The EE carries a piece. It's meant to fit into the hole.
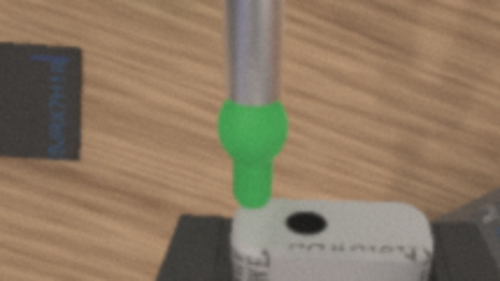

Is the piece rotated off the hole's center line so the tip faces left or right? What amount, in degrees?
0 degrees

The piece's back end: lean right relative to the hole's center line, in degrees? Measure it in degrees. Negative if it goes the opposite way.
0

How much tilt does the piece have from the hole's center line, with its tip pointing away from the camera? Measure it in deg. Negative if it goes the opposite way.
0

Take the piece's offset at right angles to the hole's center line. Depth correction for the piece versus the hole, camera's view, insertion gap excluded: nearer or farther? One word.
nearer

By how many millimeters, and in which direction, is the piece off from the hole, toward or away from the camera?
5 mm away from the camera

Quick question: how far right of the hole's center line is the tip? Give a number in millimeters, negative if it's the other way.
-8
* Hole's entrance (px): (306,223)
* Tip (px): (252,201)
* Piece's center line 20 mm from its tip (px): (253,82)
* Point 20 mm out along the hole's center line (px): (312,103)

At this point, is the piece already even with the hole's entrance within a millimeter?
Yes
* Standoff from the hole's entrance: 0 mm
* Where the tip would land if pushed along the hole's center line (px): (252,201)
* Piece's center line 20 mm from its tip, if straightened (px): (252,82)
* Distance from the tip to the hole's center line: 10 mm
